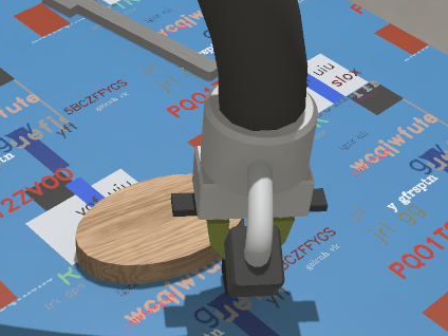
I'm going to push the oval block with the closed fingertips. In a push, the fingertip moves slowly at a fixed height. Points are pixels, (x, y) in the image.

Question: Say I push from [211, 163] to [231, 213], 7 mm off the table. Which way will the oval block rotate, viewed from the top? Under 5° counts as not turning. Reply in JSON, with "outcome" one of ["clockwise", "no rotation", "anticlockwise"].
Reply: {"outcome": "clockwise"}
